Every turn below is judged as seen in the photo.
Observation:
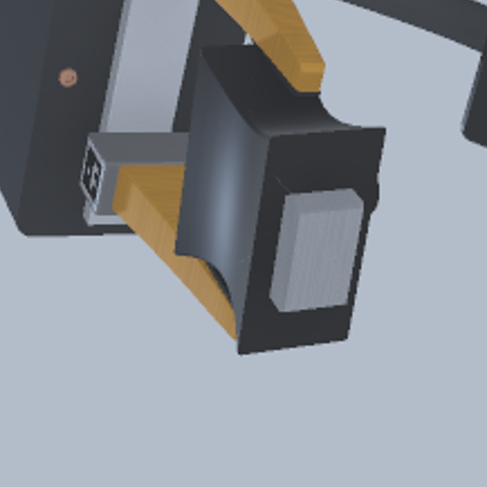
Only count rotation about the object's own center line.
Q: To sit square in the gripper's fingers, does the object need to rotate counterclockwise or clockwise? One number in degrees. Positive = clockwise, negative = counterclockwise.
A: 4
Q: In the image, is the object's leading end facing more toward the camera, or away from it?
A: Toward
